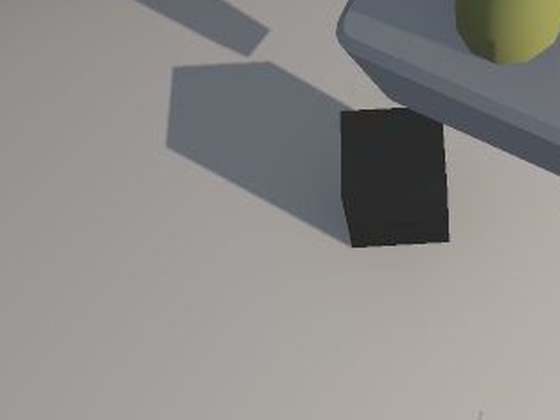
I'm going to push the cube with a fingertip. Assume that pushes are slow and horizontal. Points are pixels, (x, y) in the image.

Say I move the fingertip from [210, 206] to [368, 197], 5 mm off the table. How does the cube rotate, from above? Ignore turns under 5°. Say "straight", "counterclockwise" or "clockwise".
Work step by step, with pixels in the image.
In the image, it goes mostly right.
The center of mass is at [396, 178]. Projected to the push's height, it's at [398, 194].
The push's line passes through the center of mass.
Pushing right, through the center of mass, slides it with almost no turn.
Answer: straight
